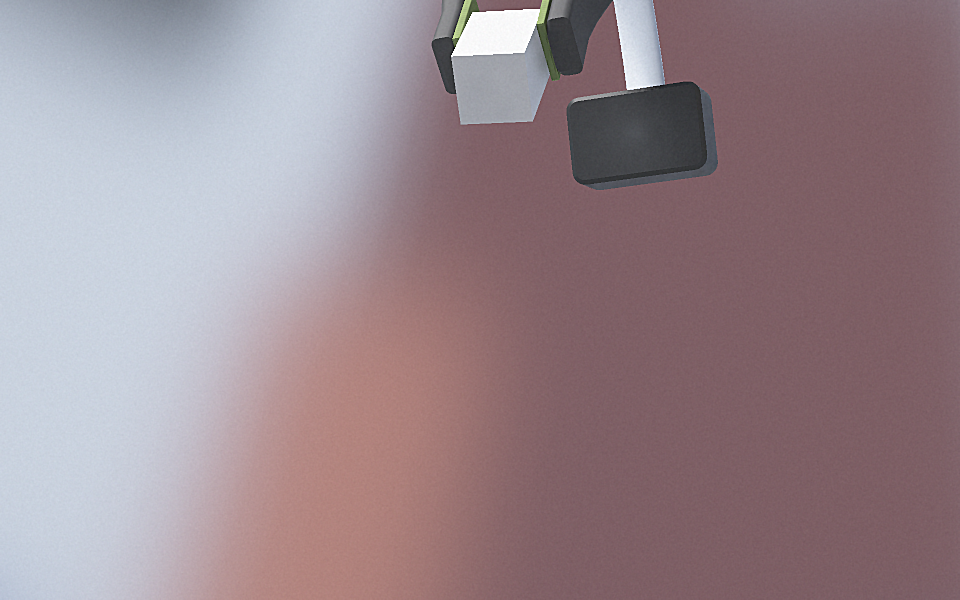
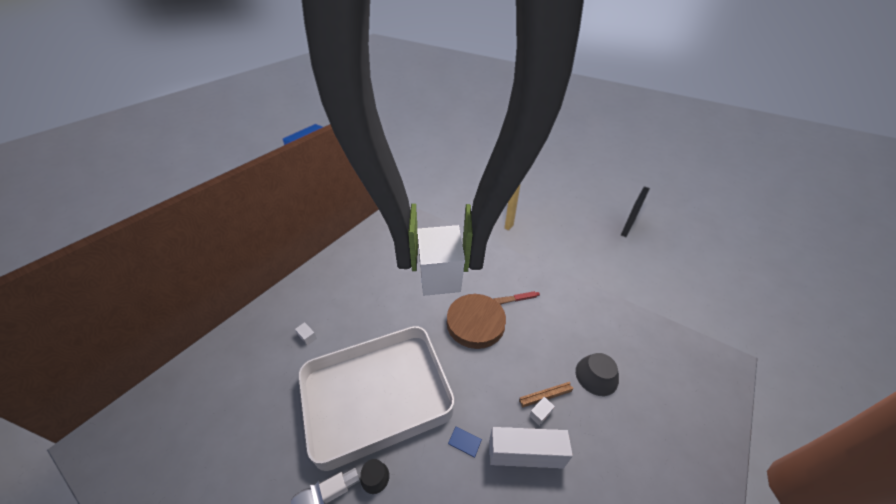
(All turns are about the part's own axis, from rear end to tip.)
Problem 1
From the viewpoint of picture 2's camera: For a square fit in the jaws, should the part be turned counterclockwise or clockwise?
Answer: Clockwise

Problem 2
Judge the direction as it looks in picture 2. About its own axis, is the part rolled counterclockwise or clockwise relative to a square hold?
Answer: Counterclockwise
